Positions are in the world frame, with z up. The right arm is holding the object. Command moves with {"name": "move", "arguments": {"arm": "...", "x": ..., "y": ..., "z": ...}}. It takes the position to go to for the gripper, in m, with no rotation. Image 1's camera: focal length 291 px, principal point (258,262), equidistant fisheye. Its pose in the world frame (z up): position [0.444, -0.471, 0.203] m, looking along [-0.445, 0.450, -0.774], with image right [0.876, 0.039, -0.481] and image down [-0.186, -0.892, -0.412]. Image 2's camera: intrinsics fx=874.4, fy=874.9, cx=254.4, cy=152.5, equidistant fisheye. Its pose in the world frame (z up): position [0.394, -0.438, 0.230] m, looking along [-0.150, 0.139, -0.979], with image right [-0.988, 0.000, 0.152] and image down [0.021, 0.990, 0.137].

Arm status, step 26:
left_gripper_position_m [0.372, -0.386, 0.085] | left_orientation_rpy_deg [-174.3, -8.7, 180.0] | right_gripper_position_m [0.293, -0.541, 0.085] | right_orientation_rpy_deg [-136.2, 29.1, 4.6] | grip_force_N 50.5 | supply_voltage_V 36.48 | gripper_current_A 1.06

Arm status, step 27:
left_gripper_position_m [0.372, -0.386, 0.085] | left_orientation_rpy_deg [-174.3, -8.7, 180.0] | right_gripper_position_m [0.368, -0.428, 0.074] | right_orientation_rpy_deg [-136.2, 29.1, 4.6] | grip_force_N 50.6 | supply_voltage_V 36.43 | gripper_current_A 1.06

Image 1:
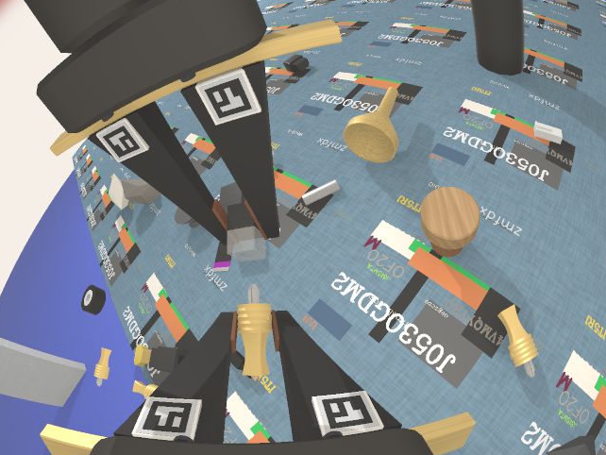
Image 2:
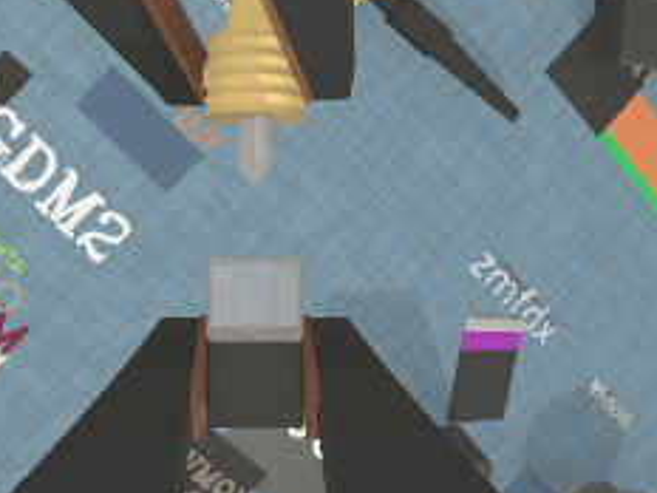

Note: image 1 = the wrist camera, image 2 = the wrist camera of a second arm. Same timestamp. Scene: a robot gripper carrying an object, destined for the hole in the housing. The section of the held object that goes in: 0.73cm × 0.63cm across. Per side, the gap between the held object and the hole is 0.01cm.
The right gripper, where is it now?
[0.368, -0.428, 0.074]
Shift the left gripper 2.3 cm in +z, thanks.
{"name": "move", "arguments": {"arm": "left", "x": 0.372, "y": -0.386, "z": 0.108}}
